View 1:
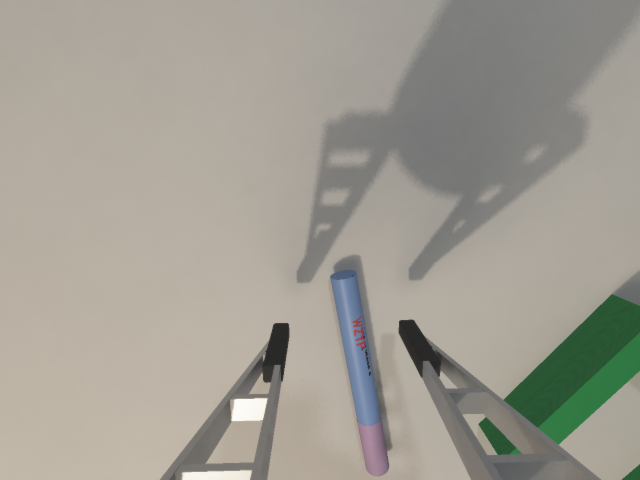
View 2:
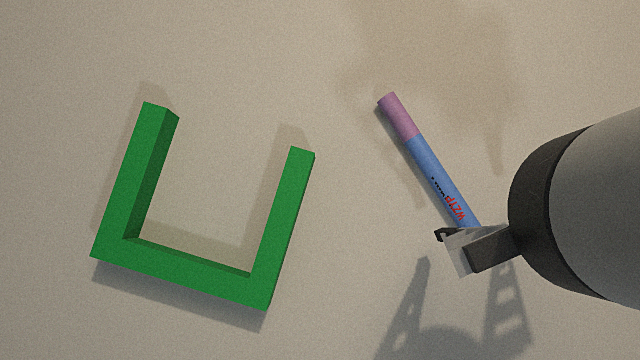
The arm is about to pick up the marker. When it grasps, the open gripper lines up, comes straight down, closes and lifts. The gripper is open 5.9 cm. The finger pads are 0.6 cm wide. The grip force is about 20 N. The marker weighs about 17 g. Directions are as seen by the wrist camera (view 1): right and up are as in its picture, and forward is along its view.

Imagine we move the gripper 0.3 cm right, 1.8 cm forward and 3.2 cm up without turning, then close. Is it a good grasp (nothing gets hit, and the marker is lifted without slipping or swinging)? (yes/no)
no

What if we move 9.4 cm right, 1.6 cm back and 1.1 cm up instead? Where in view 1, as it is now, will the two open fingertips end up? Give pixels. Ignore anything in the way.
(478, 315) and (597, 312)

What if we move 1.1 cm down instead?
(289, 351) and (398, 348)
